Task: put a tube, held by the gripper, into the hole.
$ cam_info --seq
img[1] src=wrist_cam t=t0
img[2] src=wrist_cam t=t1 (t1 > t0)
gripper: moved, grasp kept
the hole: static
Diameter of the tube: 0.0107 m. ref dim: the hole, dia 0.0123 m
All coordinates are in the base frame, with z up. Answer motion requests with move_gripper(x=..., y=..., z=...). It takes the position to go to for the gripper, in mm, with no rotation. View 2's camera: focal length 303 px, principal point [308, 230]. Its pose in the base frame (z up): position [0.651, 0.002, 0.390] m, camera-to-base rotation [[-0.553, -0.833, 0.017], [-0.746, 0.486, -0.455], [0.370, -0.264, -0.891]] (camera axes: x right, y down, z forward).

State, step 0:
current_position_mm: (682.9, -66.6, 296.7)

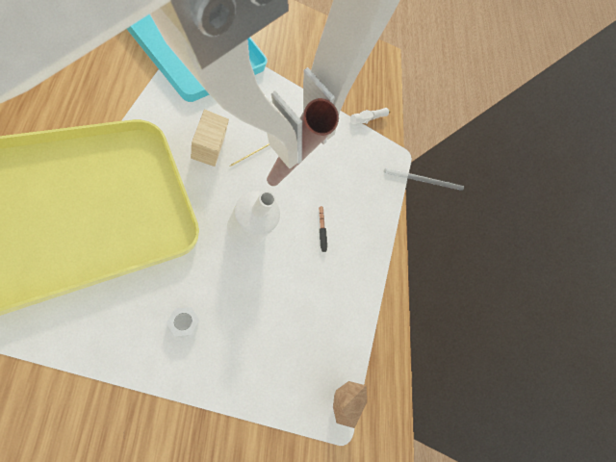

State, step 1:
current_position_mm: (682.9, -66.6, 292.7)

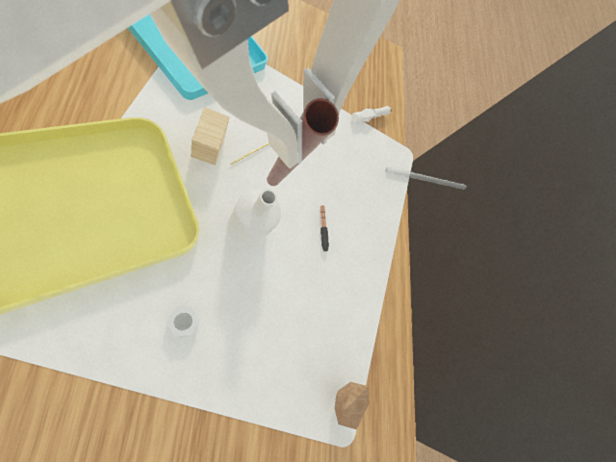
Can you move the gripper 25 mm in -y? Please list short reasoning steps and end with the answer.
Now at (682.9, -66.6, 292.7)
Move by (0.0, -25.0, 0.0)
x: 682.9 + 0.0 = 682.9
y: -66.6 - 25.0 = -91.6
z: 292.7 + 0.0 = 292.7
=> move_gripper(x=682.9, y=-91.6, z=292.7)

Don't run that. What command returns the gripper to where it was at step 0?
move_gripper(x=682.9, y=-66.6, z=296.7)
